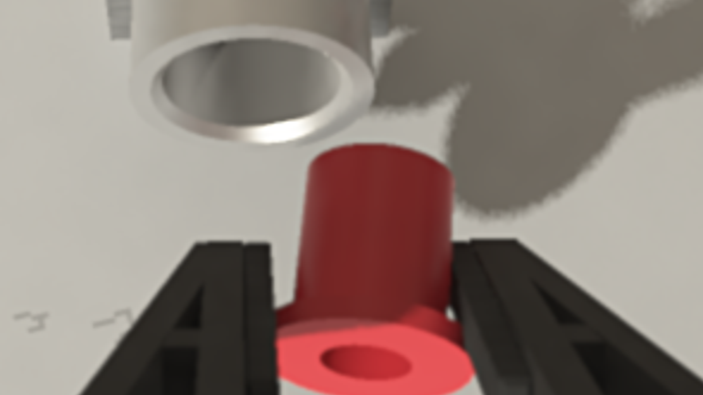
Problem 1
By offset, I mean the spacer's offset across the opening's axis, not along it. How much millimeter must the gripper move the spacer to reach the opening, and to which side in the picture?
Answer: 11.0 mm to the left
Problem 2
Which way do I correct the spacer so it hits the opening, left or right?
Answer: left
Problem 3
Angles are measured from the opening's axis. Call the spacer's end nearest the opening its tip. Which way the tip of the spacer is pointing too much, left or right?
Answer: It points too much to the right.
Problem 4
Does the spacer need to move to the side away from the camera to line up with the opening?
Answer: No
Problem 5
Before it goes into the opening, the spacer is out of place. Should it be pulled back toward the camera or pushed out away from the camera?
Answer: Pulled back
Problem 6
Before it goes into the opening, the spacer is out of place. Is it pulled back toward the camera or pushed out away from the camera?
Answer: Pushed out
